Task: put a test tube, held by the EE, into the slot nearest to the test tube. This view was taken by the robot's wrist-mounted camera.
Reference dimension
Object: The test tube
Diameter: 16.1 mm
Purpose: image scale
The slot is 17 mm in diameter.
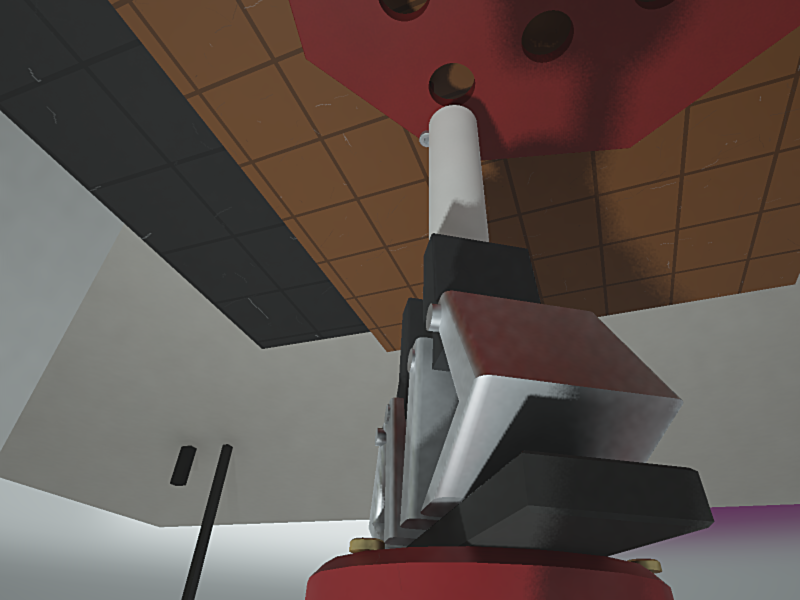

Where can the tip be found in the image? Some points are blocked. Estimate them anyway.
(452, 125)

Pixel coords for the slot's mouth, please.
(451, 85)

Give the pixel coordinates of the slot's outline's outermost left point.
(428, 88)

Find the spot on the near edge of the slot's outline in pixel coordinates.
(450, 63)

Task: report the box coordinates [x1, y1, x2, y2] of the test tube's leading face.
[431, 105, 474, 143]

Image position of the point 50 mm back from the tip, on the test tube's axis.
(458, 231)

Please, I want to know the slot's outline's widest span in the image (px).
47 px

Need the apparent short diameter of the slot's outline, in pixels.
43 px

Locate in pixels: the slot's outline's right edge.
(475, 83)

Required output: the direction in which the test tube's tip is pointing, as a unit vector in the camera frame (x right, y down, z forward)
[0.03, -0.80, 0.59]

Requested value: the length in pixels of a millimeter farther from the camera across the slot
2.6

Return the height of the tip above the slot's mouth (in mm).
22.9 mm

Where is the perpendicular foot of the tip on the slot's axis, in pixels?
(453, 122)

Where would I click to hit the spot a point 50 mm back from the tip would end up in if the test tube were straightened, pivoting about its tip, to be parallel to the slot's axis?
(456, 231)

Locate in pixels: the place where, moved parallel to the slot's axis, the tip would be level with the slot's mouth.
(451, 88)

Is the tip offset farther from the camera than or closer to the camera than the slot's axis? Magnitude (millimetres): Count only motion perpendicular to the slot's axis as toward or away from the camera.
Farther, 1.0 mm
